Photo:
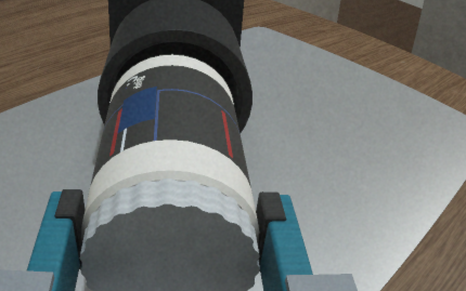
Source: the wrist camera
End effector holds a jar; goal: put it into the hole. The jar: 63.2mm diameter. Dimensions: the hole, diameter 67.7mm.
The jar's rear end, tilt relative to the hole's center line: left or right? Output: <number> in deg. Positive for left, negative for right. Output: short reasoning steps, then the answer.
Leading end at [171, 109]
50 mm back along its center line: [170, 167]
If it were straight, that would be at [170, 167]
The difference has a component of 0.0 px left
At about 2.35 px/mm, that's 0.0 / 2.35 = 0.0 mm
Its rear end leans asin(0.0 / 50) = 0° that way
So: 0
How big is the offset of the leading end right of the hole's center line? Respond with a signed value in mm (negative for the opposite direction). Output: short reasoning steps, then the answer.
Leading end at [171, 109], hole at [175, 102]
Gap along the axis ≈ 8.1 mm
Pushed straight in, it lands at [171, 102]
Its miss has a component of 3.2 px left
Scale that way ≈ 1.9 px/mm
Offset = 3.2 / 1.9 = 1.7 mm
So: -1.7
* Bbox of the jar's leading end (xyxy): [114, 57, 229, 156]
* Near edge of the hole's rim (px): [175, 43]
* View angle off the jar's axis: 29°
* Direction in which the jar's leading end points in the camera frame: [0.00, -0.65, 0.76]
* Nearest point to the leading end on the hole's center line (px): [175, 110]
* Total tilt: 0°
